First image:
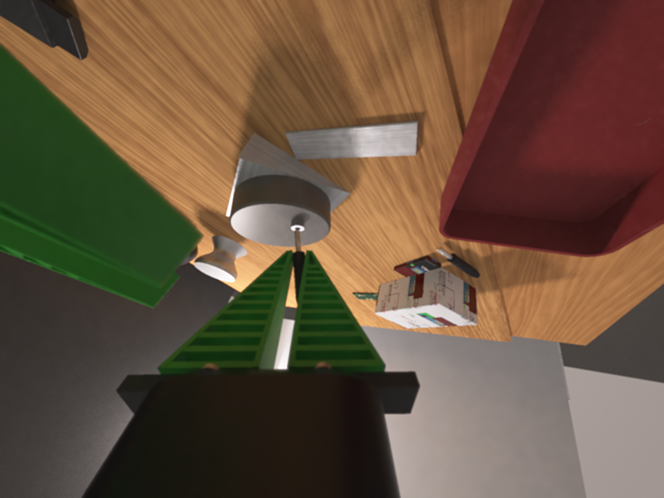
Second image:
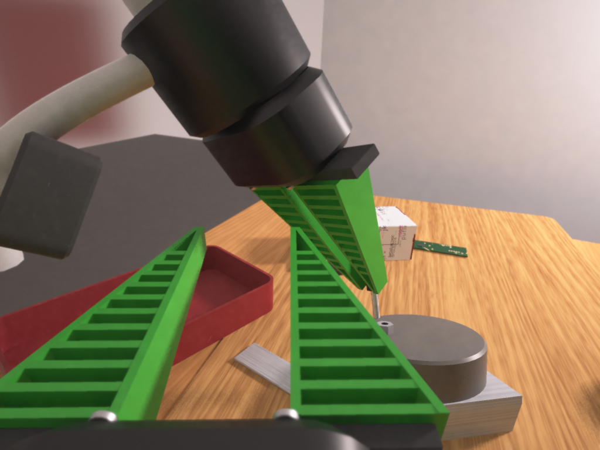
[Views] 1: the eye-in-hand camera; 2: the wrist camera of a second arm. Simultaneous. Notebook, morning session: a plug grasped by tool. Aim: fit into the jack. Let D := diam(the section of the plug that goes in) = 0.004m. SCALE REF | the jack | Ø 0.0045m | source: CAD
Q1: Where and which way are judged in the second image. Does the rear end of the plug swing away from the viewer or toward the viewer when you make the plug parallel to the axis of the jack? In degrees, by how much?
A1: 3° toward

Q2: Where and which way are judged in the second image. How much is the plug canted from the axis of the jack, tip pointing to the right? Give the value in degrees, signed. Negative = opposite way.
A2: 6

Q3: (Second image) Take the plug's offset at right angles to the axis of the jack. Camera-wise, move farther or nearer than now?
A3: Farther

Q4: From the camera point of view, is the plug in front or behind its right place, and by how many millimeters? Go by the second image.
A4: In front, 5 mm
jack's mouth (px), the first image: (297, 228)
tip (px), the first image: (297, 230)
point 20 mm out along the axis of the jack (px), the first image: (296, 253)
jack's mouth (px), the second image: (384, 323)
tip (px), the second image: (376, 318)
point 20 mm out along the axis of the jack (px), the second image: (384, 292)
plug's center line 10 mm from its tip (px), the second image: (375, 302)
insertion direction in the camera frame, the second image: [0.02, 1.00, 0.09]
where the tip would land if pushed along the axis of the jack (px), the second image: (376, 325)
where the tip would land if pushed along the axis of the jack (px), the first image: (297, 224)
